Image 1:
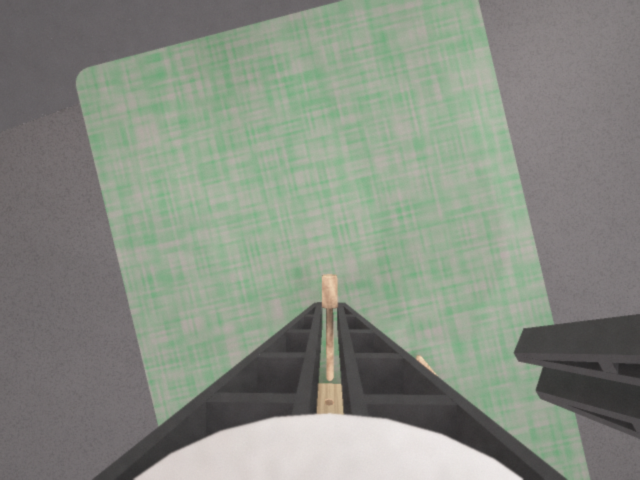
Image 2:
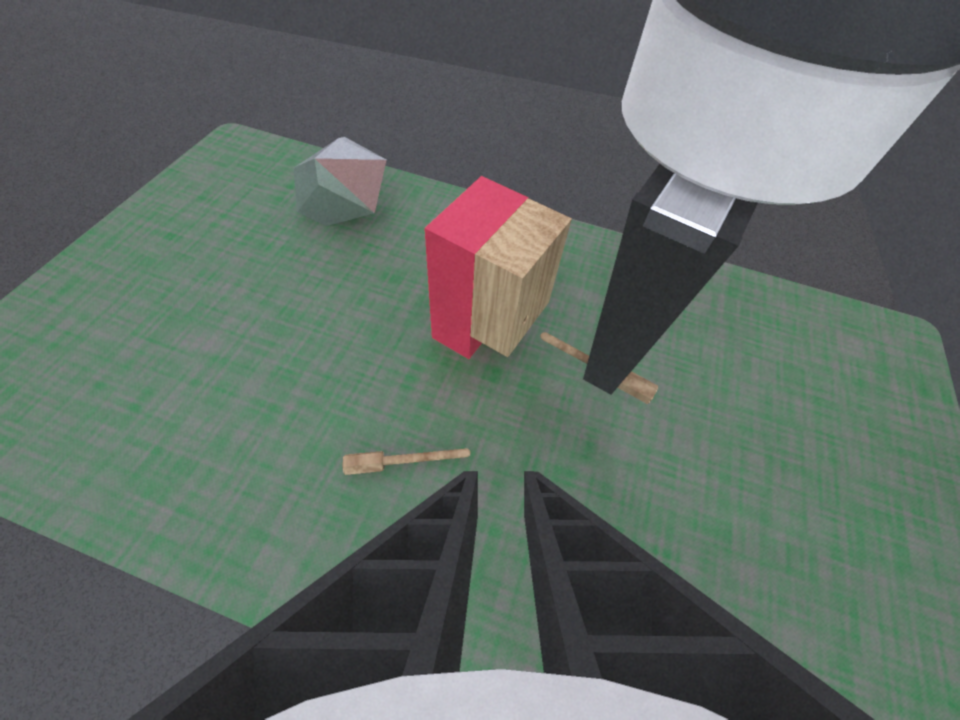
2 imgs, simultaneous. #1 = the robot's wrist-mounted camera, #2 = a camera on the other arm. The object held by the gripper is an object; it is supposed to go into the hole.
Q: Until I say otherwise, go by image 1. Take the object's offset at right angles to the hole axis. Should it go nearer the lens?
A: Yes
